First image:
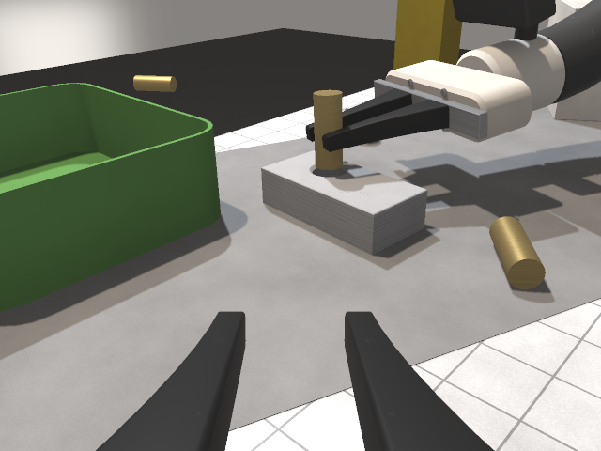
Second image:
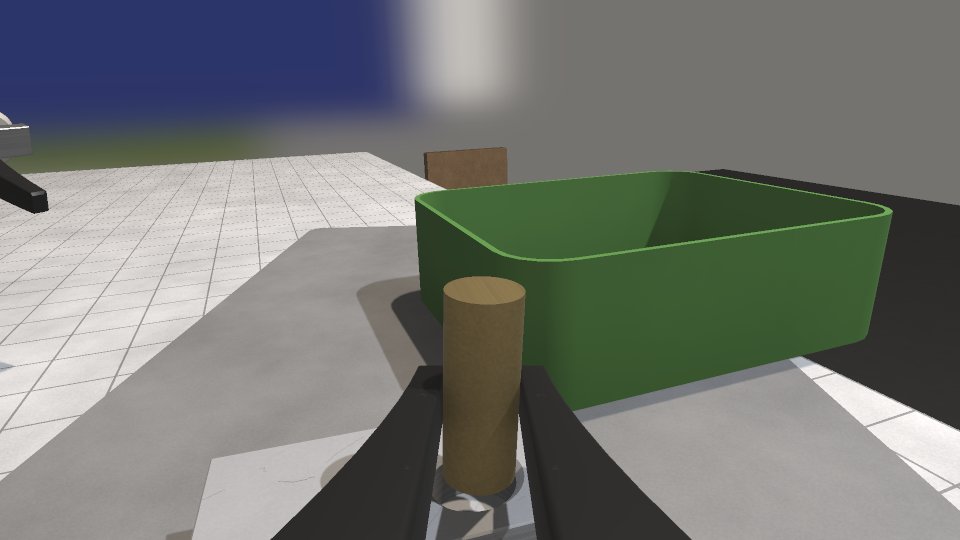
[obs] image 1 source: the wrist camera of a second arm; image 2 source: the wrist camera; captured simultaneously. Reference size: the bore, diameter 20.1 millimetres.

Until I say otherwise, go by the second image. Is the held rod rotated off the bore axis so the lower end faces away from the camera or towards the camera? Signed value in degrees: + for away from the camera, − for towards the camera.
0
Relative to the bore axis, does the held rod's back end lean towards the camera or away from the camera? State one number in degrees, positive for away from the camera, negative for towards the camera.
0
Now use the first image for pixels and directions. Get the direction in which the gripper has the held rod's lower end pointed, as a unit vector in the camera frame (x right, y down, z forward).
[0.04, 0.91, 0.41]
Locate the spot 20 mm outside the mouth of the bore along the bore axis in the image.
x=329, y=137
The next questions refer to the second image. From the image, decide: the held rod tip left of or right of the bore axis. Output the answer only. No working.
Right
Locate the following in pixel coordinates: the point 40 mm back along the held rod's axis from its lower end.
x=484, y=307
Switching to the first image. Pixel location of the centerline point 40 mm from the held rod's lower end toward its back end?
x=327, y=99
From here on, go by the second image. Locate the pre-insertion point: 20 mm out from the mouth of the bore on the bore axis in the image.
x=469, y=398
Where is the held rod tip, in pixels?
x=478, y=470
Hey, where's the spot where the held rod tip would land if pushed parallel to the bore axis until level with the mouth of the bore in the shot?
x=479, y=477
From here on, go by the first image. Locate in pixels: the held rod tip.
x=328, y=165
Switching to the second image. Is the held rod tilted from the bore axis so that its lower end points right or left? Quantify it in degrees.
Left, 3 degrees
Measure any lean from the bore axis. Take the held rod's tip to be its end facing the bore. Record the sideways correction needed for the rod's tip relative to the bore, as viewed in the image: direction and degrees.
Right, 3°
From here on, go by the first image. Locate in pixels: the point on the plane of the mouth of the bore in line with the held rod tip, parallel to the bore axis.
x=328, y=168
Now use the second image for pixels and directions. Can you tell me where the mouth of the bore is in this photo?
x=472, y=475
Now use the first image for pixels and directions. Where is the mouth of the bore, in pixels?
x=328, y=169
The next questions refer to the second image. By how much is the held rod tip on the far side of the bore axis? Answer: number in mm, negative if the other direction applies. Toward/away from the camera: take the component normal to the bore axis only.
-0.9
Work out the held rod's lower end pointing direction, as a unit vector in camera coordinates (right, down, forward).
[-0.03, 0.95, 0.32]
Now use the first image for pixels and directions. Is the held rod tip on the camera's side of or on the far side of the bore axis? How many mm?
Far side, 1.7 mm
